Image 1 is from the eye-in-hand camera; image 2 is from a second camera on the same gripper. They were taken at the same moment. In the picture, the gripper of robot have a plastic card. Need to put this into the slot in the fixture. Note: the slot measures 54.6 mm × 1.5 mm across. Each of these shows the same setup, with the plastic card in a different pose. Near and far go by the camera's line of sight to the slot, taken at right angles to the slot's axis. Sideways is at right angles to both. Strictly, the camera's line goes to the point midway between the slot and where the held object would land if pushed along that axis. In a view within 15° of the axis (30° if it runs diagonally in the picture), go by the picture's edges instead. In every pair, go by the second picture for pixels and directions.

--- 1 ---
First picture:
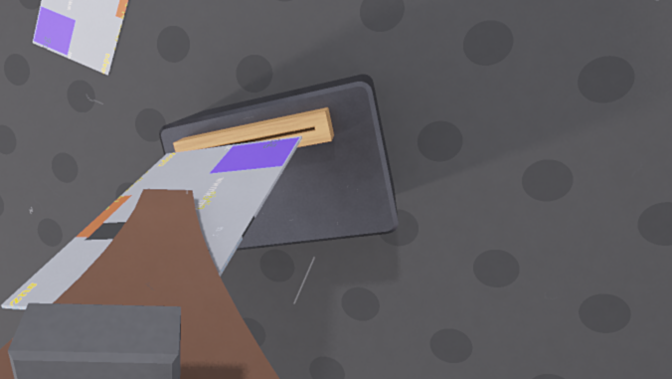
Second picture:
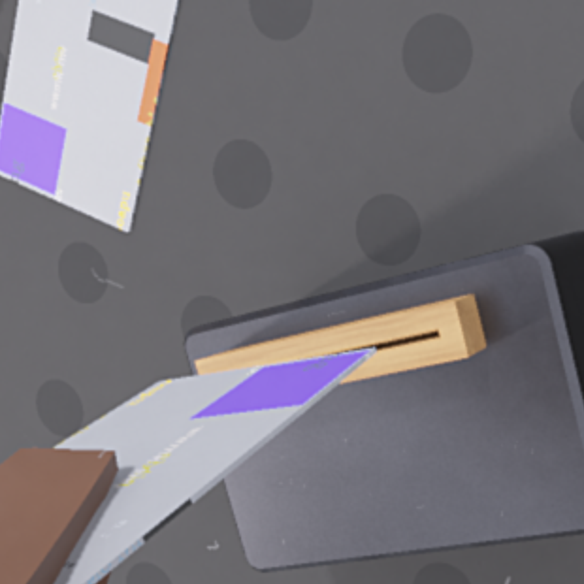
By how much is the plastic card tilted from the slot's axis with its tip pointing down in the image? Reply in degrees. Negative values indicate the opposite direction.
-11
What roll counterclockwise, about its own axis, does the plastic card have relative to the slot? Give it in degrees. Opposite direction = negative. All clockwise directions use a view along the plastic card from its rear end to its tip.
-1
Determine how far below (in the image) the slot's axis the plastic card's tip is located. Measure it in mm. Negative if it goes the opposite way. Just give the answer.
-3
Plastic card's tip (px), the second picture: (260, 367)
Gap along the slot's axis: 23 mm

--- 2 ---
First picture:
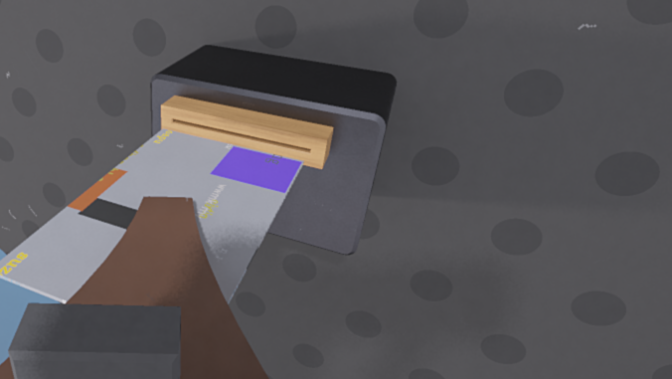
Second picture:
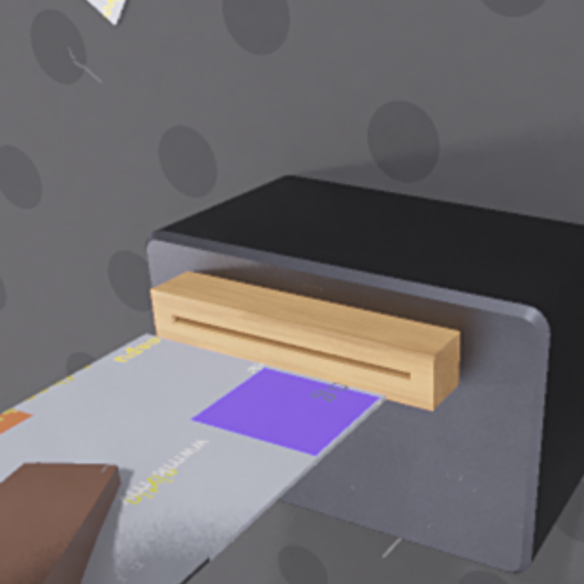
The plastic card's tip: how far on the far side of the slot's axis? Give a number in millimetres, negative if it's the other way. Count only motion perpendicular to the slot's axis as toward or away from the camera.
0
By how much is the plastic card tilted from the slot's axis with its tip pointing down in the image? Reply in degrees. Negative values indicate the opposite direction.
0
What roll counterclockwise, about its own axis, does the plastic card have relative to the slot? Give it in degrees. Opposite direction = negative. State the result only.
0
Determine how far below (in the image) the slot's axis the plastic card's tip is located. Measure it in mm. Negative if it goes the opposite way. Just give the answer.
0
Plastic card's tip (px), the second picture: (260, 364)
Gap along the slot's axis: 8 mm

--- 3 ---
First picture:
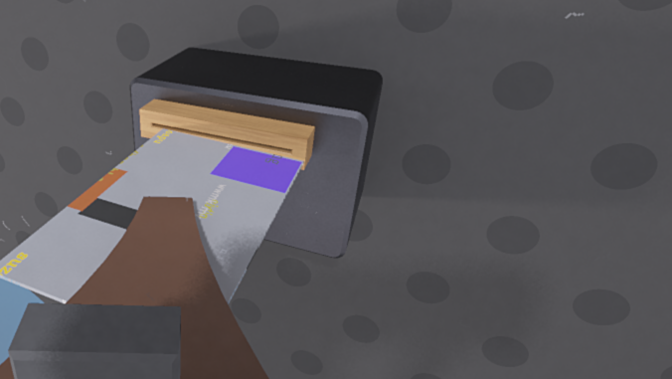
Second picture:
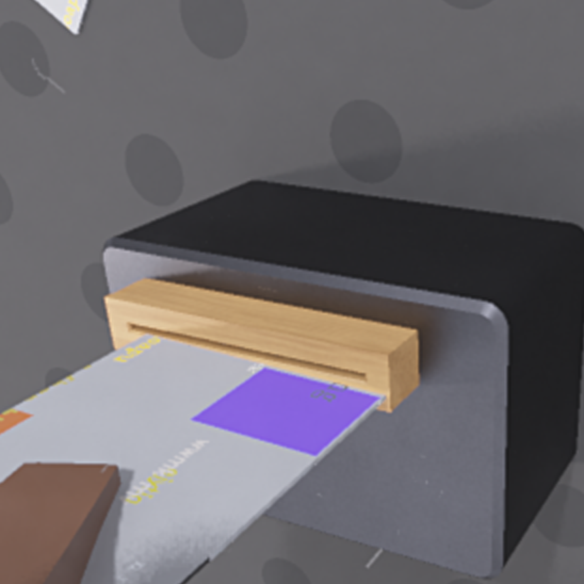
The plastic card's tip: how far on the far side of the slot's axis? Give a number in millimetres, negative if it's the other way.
-3
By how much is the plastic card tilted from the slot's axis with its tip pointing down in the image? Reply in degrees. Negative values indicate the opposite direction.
0
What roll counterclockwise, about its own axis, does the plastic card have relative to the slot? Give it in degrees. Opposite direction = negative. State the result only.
-2
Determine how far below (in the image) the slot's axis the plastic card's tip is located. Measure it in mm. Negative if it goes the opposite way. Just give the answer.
+4
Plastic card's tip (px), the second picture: (260, 364)
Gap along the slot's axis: 1 mm

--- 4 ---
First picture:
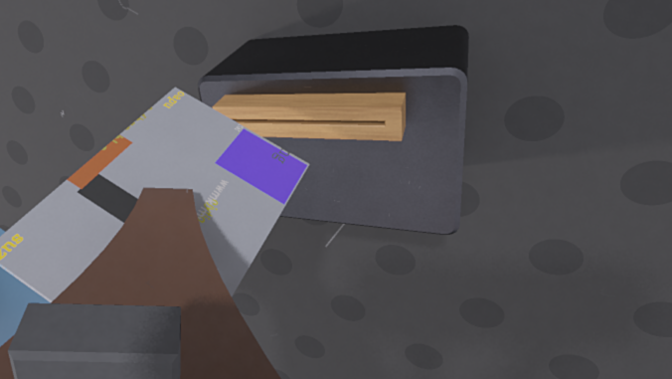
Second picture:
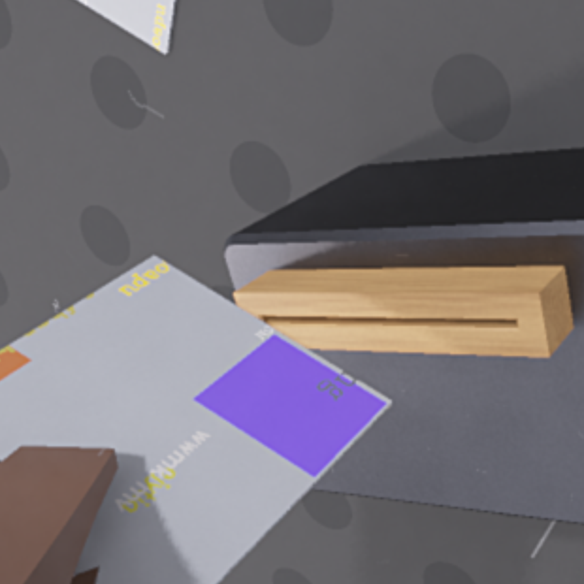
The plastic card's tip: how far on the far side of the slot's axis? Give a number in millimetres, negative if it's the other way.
+15
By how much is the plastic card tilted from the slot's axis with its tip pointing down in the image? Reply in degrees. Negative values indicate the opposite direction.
-2
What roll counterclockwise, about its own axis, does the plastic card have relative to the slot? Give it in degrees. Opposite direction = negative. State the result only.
-31
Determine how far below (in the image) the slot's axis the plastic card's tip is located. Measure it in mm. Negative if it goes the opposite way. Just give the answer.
-11
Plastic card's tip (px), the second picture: (270, 327)
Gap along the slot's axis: 7 mm
